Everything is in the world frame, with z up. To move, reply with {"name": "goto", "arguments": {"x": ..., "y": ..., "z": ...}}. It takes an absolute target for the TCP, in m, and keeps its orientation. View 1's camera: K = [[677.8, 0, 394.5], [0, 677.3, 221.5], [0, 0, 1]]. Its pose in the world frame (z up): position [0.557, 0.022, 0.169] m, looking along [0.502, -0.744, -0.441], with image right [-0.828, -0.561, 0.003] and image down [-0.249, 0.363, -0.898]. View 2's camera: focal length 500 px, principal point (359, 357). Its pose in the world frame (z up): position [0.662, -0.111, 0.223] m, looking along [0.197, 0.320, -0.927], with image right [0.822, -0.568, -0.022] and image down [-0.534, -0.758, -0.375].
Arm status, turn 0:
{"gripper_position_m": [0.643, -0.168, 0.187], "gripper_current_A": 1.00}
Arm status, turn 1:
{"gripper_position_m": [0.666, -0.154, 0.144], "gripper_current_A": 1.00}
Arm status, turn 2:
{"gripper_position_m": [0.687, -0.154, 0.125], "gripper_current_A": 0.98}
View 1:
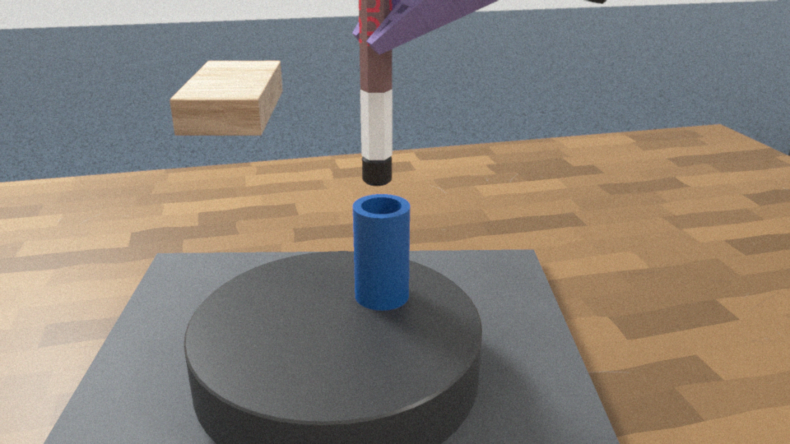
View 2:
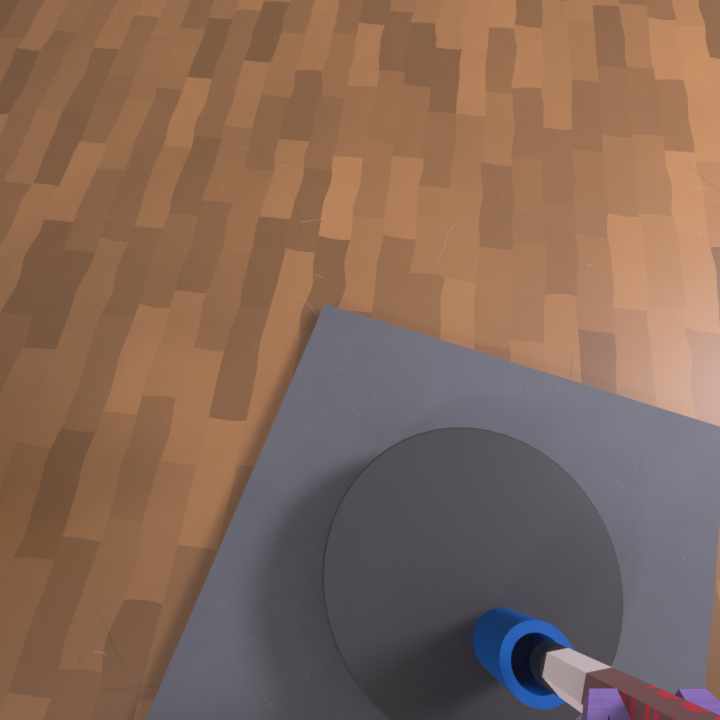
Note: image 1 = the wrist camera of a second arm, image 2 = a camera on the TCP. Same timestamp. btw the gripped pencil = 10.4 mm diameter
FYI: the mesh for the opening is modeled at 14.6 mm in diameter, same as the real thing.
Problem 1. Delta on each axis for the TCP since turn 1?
[0.021, 0.000, -0.019]

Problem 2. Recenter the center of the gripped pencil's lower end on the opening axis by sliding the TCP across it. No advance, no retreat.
{"name": "goto", "arguments": {"x": 0.686, "y": -0.155, "z": 0.125}}

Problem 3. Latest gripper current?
0.98 A

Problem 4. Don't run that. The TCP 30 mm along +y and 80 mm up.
{"name": "goto", "arguments": {"x": 0.687, "y": -0.124, "z": 0.205}}
